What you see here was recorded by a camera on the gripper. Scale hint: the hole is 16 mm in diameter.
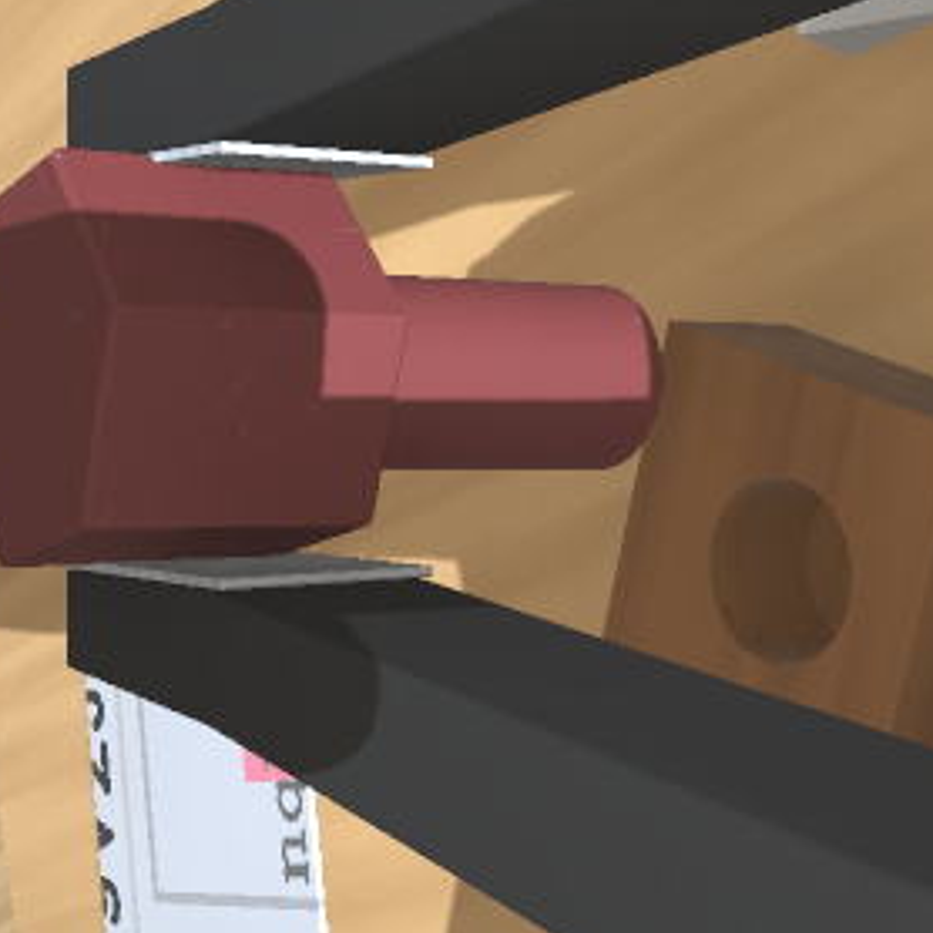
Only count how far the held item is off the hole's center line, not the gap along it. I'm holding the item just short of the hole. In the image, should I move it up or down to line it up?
down

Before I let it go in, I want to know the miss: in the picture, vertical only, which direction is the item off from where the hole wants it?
Up

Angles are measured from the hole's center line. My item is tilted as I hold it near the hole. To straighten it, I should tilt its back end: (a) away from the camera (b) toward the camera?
b

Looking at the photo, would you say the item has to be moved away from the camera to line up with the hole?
No
